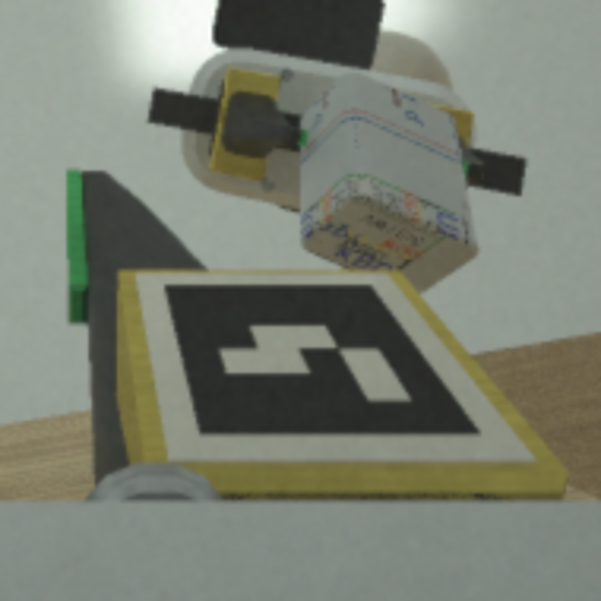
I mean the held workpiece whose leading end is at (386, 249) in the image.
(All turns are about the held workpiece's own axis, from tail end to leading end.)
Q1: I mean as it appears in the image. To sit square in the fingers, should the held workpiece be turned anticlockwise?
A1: yes
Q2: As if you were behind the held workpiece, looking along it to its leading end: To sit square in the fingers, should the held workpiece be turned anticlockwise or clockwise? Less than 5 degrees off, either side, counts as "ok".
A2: clockwise
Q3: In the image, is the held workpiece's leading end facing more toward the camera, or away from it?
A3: toward
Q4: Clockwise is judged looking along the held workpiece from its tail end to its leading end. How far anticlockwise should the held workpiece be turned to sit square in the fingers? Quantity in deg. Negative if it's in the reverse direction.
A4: -18.7
